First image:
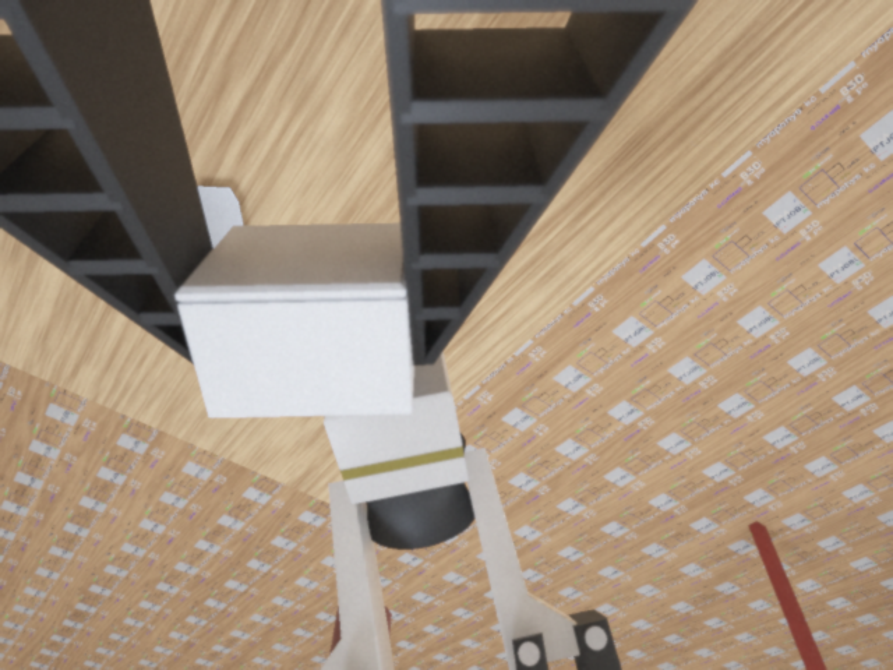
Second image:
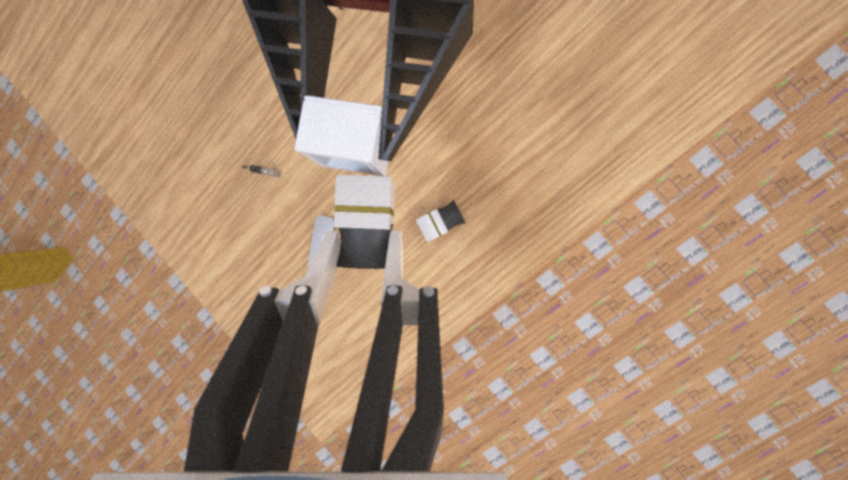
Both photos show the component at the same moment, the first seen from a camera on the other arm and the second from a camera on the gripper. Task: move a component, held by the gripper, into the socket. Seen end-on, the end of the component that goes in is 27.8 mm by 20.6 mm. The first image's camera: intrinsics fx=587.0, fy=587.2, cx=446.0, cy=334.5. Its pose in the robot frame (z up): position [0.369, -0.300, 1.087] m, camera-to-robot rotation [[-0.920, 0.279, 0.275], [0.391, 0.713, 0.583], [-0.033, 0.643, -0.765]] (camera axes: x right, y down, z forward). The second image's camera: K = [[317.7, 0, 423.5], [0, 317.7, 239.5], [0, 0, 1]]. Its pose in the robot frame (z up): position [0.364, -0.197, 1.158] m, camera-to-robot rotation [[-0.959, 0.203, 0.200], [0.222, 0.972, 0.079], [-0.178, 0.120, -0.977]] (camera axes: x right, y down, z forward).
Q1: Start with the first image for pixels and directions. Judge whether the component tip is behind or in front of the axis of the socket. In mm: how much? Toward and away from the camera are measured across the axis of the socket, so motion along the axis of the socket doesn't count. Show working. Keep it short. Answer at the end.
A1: The first image: leading end at (385, 376), socket at (323, 370)
The second image: leading end at (367, 179), socket at (343, 164)
Let g be the gap along the axis, d the offset away from the first image's camera, and s the offset to the right in the first image
s ≈ 13.2 mm
In the first image it looks 3.4 mm out along the axis: 0.84 g - 0.55 d + 0.03 s = 3.4
In the second image it looks 4.7 mm out along the axis: 0.98 g + 0.19 d - 0.04 s = 4.7
Solving: g = 4.9 mm, d = 2.1 mm
Answer: 2.1 mm behind

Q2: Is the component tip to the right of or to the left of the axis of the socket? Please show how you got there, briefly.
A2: Leading end at (385, 376), socket at (323, 370)
Gap along the axis ≈ 4.9 mm
Pushed straight in, it lands at (384, 358)
Its miss has a component of 61.4 px to the right
Scale that way ≈ 4.66 px/mm
Offset = 61.4 / 4.66 = 13.2 mm
Answer: Right

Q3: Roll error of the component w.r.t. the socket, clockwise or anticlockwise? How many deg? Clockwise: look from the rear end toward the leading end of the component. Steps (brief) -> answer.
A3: Across its leading end, its midline runs from (327, 388) to (443, 365)
Matched to the socket, that would run from (328, 384) to (443, 368)
So it's rolled about 6° clockwise
Answer: 6° clockwise

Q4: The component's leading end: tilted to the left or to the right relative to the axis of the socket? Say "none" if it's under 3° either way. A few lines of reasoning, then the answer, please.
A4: Leading end at (385, 376)
30 mm back along its center line: (410, 471)
If it were straight, that would be at (393, 475)
The difference has a component of 17.2 px to the right
At about 3.99 px/mm, that's 17.2 / 3.99 = 4.3 mm
Its rear end leans asin(4.3 / 30) = 8° that way, so its leading end points to the left
Answer: Left
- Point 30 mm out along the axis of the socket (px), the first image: (338, 474)
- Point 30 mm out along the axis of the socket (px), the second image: (333, 220)
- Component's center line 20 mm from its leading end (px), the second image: (365, 216)
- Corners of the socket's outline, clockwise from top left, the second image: (308, 154), (364, 163), (375, 174), (325, 165)
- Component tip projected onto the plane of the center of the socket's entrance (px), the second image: (368, 170)
